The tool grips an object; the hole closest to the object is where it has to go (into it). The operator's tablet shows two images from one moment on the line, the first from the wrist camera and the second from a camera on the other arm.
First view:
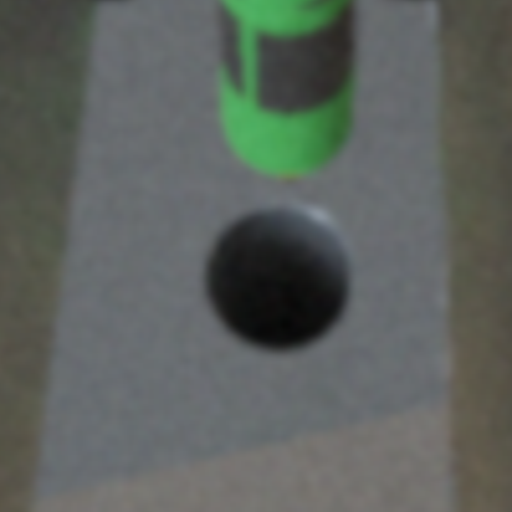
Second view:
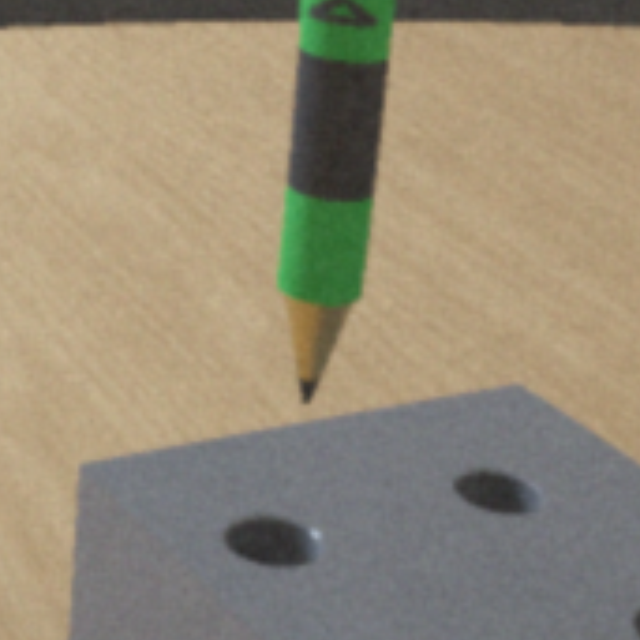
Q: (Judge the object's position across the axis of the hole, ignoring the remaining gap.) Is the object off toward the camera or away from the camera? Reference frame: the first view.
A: away from the camera

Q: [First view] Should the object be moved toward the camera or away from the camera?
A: toward the camera

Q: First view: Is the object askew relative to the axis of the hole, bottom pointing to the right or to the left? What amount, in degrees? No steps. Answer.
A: 0 degrees
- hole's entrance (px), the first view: (280, 276)
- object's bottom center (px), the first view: (289, 177)
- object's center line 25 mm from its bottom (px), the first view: (287, 17)
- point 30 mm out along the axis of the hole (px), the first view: (272, 101)
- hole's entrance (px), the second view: (273, 540)
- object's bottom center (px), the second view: (306, 403)
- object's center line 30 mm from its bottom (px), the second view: (341, 73)
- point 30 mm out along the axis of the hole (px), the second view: (308, 233)
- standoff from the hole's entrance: 14.3 mm
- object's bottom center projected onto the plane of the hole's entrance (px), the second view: (288, 543)
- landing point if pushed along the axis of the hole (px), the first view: (292, 257)

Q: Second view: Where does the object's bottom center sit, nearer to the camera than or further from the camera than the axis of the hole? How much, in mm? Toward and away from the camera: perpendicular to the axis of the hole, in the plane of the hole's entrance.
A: nearer, 0.2 mm
